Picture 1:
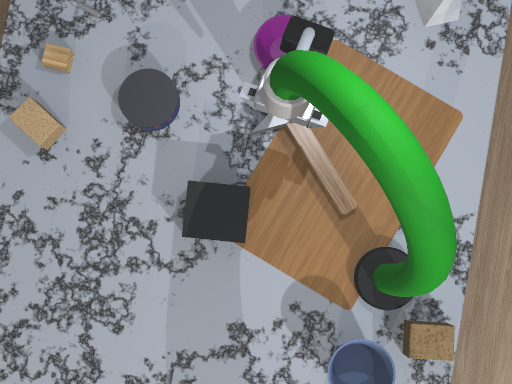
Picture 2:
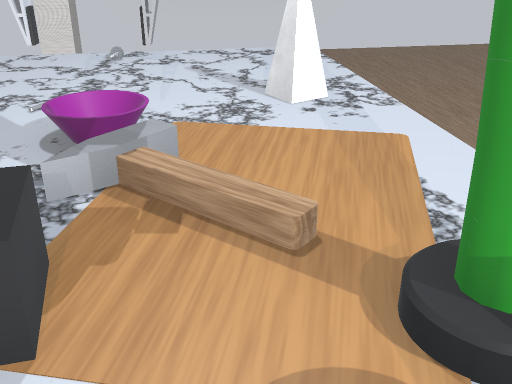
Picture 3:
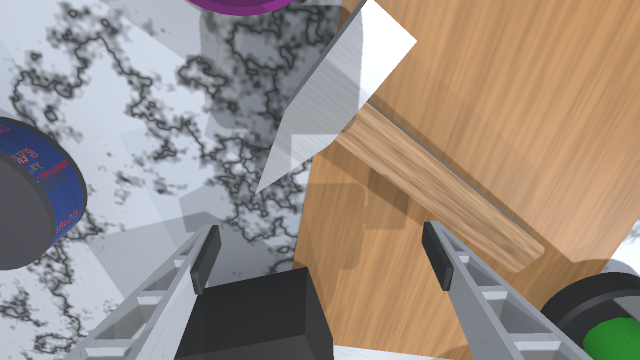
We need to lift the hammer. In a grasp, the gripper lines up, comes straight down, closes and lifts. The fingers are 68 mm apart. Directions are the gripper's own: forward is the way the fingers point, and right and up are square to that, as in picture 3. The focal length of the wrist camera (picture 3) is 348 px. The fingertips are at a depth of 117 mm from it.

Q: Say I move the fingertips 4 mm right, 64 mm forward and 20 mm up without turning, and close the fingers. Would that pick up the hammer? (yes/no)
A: no

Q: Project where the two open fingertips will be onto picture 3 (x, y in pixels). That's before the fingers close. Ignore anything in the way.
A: (256, 121) and (399, 119)
